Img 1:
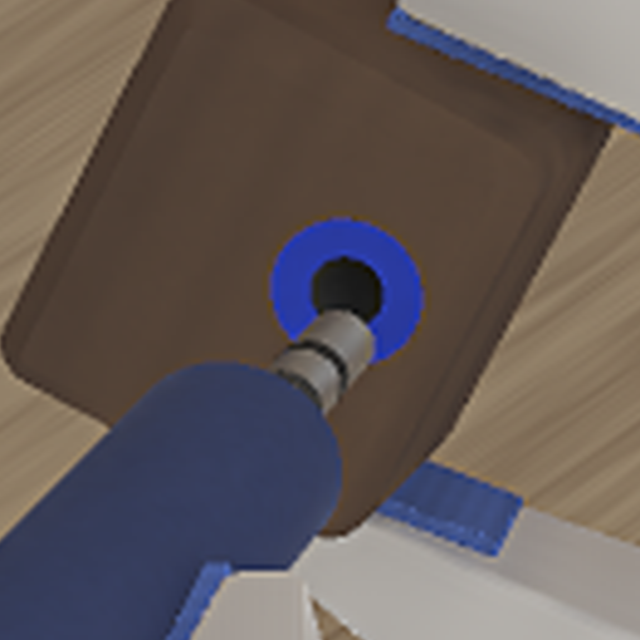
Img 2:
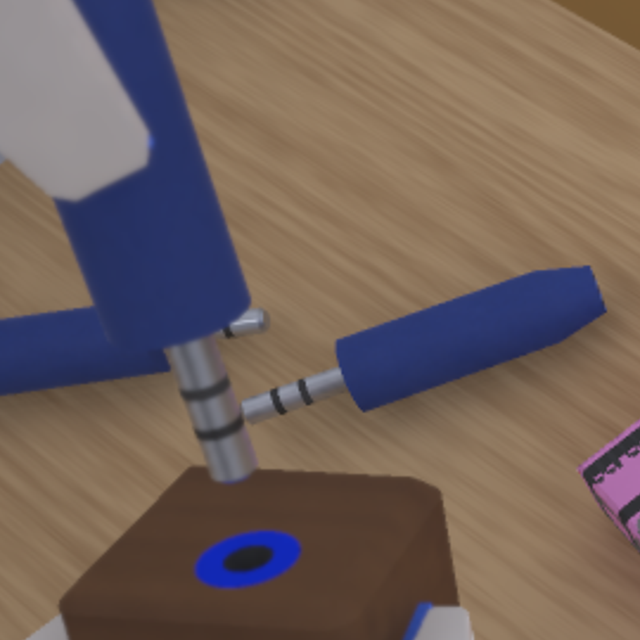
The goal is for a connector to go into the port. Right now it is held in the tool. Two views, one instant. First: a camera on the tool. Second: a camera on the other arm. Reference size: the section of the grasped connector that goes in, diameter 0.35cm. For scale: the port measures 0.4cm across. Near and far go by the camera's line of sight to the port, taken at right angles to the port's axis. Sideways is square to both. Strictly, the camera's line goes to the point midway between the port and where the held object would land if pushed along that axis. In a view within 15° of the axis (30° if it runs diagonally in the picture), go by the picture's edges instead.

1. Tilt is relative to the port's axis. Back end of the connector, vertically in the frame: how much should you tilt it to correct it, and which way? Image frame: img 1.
6°, up
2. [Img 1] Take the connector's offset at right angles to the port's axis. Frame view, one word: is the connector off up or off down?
up
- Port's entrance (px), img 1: (347, 292)
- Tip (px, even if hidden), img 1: (343, 338)
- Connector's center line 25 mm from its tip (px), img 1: (132, 576)
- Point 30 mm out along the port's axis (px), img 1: (97, 497)
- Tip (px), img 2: (236, 474)
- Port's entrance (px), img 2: (248, 559)
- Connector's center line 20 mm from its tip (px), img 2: (153, 243)
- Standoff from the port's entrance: 10.0 mm
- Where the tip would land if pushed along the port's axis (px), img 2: (260, 580)
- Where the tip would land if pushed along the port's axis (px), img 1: (412, 279)
